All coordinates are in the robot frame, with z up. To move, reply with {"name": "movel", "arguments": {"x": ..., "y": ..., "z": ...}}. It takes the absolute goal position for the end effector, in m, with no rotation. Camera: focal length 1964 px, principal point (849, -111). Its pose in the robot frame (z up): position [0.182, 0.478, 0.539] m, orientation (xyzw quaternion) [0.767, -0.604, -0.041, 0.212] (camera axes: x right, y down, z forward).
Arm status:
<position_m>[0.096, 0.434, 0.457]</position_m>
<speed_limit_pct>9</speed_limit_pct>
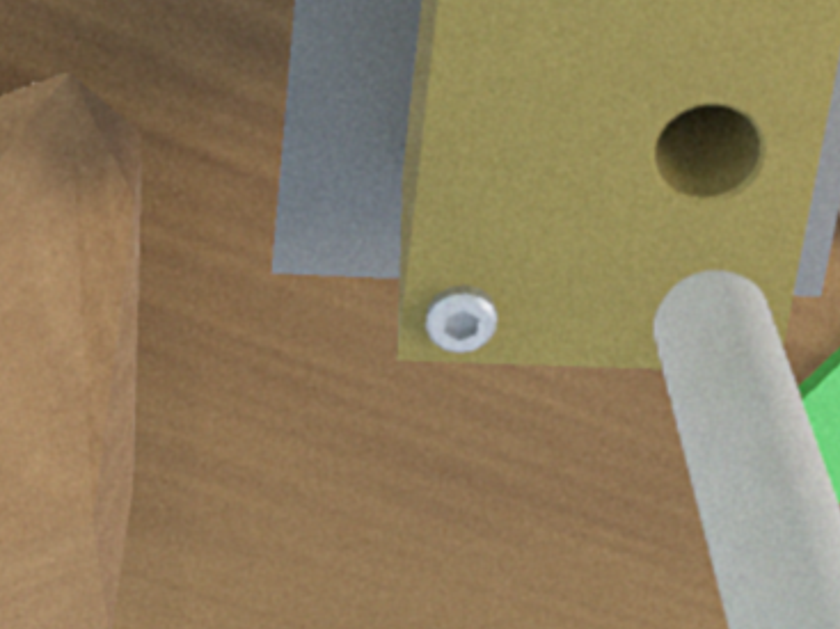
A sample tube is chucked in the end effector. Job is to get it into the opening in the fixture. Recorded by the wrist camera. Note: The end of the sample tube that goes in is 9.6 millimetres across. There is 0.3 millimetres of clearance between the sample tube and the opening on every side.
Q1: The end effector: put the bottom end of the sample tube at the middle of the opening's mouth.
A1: {"name": "movel", "arguments": {"x": 0.097, "y": 0.431, "z": 0.432}}
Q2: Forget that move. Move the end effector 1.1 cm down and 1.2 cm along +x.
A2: {"name": "movel", "arguments": {"x": 0.108, "y": 0.434, "z": 0.446}}
